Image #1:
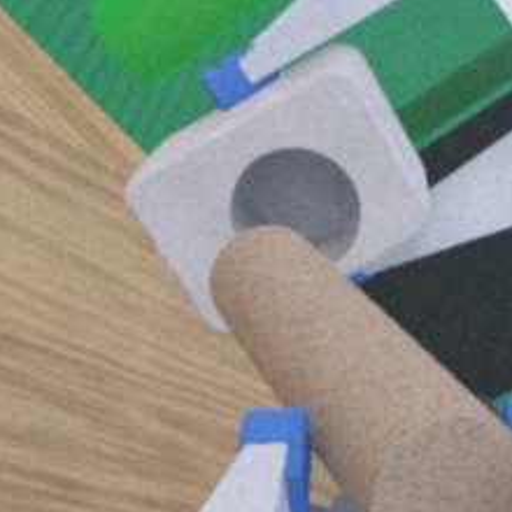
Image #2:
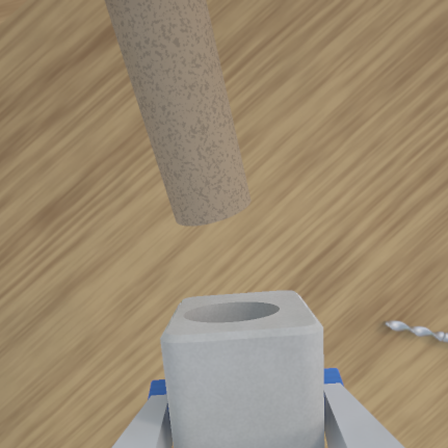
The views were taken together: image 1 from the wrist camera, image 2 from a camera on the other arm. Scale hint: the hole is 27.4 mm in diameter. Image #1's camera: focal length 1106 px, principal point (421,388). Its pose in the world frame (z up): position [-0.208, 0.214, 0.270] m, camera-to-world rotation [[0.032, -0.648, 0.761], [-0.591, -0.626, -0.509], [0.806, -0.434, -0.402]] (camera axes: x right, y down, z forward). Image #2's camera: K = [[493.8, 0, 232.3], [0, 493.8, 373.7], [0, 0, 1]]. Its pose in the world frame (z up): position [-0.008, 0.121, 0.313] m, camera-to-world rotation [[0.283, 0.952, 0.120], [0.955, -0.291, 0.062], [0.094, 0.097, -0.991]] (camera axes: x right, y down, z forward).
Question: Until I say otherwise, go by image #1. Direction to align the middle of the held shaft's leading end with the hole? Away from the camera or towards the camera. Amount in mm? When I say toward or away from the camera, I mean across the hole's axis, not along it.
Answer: 7 mm towards
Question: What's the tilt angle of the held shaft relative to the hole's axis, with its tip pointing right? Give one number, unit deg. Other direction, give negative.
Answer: -20
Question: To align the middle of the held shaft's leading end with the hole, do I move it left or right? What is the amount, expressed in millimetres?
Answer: 2 mm right
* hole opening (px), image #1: (295,212)
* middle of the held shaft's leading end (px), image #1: (266,281)
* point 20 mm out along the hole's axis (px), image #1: (288,239)
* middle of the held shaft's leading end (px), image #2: (212,209)
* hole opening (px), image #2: (231,311)
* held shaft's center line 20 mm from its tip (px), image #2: (192,133)
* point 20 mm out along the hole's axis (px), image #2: (226,238)
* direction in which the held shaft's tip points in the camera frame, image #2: [0.24, 0.78, 0.58]
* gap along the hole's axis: 28 mm
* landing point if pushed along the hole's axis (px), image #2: (220,307)
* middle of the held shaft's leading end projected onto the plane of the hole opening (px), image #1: (278,239)
